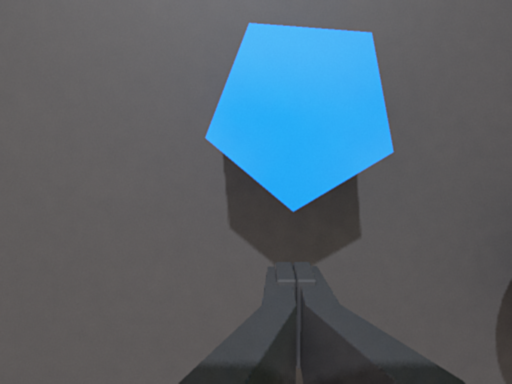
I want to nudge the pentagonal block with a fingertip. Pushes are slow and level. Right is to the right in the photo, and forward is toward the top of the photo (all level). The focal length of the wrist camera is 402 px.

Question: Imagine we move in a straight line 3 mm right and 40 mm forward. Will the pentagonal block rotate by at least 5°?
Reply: No.
